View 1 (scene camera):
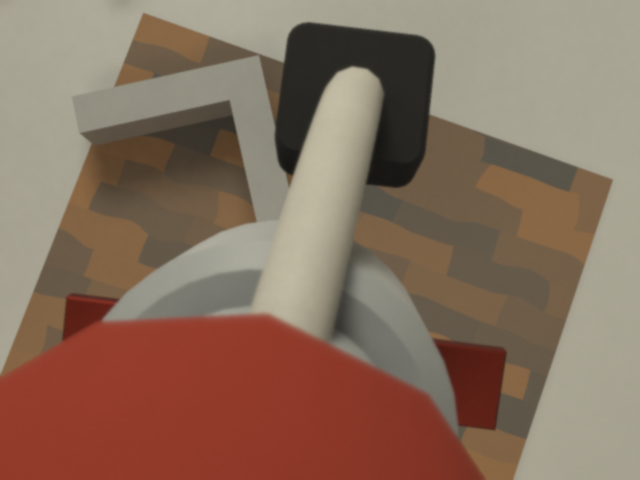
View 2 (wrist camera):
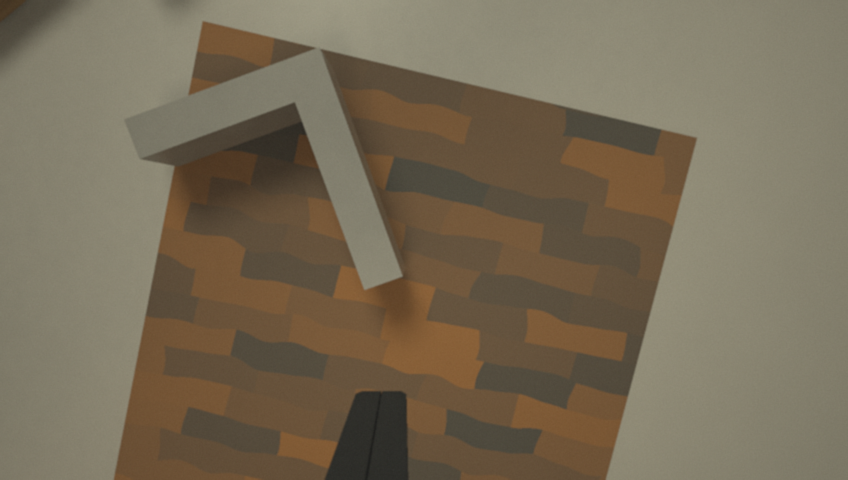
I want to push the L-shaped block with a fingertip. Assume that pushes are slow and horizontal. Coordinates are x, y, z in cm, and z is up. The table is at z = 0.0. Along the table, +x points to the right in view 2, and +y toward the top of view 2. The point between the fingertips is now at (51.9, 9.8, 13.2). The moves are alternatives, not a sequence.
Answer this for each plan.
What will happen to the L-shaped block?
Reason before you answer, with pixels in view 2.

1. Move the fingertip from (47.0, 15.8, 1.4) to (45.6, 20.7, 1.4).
Center of mass: (298, 151)
Path: (307, 184) to (278, 86)
The line of the push goes through the center of mass.
That leaves almost no lever to turn it.
Answer: It slides along with almost no turn.

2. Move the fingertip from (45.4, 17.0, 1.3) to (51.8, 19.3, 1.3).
Center of mass: (298, 151)
Path: (276, 160) to (402, 114)
The line of the push goes through the center of mass.
That leaves almost no lever to turn it.
Answer: It slides along with almost no turn.

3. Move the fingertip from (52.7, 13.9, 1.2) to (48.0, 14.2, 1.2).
Center of mass: (298, 151)
Path: (420, 219) to (329, 214)
Looking along the push, its line passes 3.1 cm left of the center of mass.
Pushing on the left turns it clockwise.
Answer: It slides, and turns clockwise by about 25° (seen from above).

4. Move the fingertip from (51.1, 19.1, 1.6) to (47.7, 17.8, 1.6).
Center of mass: (298, 151)
Path: (388, 116) to (320, 143)
The line of the push goes through the center of mass.
That leaves almost no lever to turn it.
Answer: It slides along with almost no turn.
